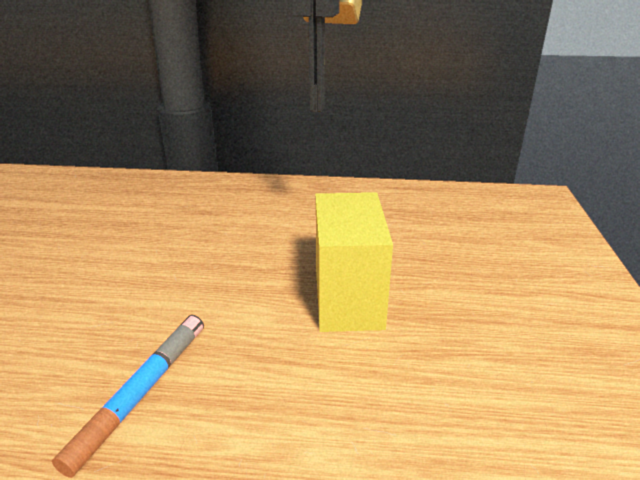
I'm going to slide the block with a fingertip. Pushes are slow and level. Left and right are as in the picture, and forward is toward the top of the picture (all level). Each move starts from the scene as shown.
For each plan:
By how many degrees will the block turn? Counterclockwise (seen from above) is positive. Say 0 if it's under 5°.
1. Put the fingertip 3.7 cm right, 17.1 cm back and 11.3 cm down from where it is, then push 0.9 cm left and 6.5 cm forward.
0
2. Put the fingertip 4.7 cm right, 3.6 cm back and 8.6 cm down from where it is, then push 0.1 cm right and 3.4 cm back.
-14
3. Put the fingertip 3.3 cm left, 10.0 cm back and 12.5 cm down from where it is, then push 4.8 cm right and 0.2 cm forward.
0
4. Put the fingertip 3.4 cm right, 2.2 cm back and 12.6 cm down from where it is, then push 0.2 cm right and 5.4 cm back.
-11
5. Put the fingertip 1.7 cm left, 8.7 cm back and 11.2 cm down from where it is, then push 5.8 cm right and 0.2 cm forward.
-37
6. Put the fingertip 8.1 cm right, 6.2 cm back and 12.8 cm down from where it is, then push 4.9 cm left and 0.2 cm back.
24
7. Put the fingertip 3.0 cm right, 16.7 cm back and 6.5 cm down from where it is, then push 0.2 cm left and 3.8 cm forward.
0
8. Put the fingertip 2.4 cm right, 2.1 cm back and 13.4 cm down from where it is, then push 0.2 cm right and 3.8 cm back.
0
